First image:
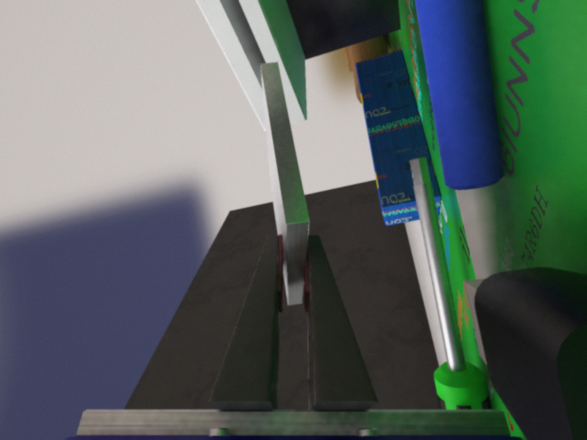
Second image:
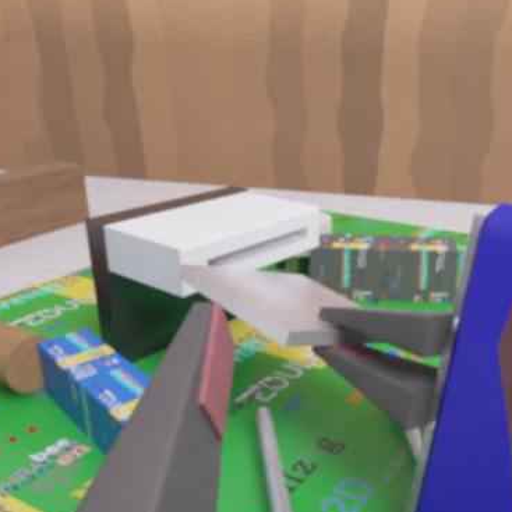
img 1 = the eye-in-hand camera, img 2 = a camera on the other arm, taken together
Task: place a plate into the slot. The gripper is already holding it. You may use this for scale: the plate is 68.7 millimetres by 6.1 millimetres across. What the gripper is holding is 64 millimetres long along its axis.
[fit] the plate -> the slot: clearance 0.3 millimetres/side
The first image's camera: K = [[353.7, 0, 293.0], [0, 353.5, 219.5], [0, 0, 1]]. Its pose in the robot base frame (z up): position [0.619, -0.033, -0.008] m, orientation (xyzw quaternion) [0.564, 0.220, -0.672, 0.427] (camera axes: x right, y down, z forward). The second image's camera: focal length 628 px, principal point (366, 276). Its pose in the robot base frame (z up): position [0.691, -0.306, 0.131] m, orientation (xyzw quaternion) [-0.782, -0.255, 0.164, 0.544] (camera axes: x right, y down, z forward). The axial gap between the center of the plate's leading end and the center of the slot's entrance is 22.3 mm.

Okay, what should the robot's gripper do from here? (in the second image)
Swing the plate's back end 9° up in the image and 3° away from the camera, pivoting on its leading end. Turn it 19° counterclockwise, as seen from its back end. Move the plate 14.6 mm up in the image and 29.5 mm away from the camera. Then guide it straight in.
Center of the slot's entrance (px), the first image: (244, 33)
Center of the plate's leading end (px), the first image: (273, 134)
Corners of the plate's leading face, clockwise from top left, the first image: (260, 63), (277, 61), (282, 181), (270, 183)
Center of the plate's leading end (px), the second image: (245, 276)
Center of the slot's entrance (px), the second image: (262, 247)
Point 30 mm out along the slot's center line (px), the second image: (308, 260)
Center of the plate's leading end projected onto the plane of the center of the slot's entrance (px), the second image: (210, 265)
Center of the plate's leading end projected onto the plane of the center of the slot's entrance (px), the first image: (275, 101)

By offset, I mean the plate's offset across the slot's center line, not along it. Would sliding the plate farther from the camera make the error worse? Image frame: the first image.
Yes

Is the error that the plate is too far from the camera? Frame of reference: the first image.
Yes

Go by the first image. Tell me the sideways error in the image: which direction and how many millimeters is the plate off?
Right, 15.4 mm

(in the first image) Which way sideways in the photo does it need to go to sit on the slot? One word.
left
